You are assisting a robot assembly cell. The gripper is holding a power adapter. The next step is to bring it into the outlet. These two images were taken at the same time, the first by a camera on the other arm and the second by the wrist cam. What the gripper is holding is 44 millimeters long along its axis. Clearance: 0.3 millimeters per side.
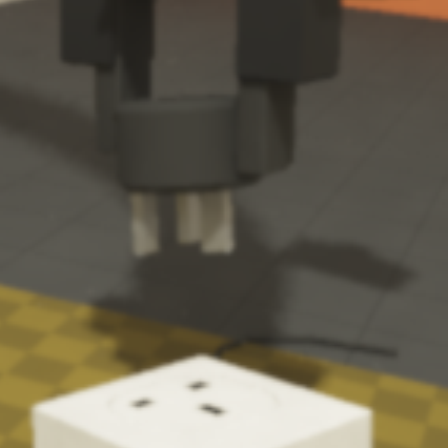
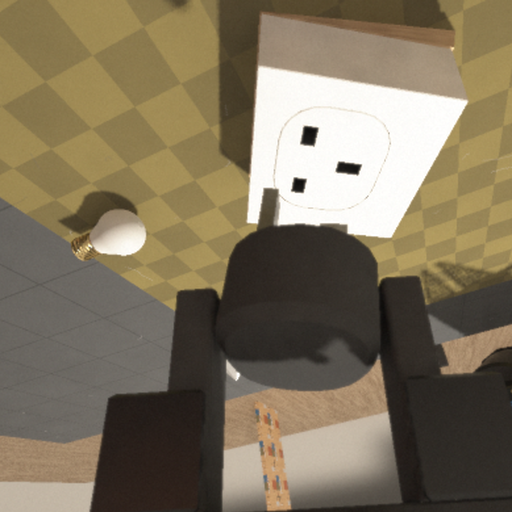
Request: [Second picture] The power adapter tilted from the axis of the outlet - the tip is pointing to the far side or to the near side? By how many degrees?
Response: Far side, 2°
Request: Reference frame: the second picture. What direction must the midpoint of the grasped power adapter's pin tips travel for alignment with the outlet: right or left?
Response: Right
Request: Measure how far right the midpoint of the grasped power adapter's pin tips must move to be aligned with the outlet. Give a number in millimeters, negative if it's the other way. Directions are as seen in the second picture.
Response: +7.6
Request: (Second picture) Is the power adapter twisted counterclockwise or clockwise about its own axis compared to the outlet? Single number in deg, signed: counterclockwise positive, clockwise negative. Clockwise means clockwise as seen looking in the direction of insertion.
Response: +11
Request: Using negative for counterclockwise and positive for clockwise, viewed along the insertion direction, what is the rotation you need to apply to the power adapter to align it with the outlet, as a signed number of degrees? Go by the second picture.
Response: +11°
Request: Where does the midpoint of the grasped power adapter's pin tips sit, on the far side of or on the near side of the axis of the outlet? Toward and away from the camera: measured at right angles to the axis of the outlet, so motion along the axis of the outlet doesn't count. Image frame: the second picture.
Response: Near side
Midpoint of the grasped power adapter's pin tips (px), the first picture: [195, 249]
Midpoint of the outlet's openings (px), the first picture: [193, 402]
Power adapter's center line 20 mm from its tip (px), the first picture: [192, 180]
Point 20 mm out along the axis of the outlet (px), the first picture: [192, 335]
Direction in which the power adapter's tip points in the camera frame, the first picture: [0.06, 0.99, 0.12]
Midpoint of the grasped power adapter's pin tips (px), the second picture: [308, 226]
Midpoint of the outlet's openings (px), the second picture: [328, 165]
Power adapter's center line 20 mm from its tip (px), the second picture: [303, 281]
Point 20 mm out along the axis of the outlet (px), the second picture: [331, 206]
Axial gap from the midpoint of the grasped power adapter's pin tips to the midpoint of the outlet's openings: 41.1 mm
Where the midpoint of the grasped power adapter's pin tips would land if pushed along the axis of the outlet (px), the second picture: [305, 133]
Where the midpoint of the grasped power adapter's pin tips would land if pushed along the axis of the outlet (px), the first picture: [196, 383]
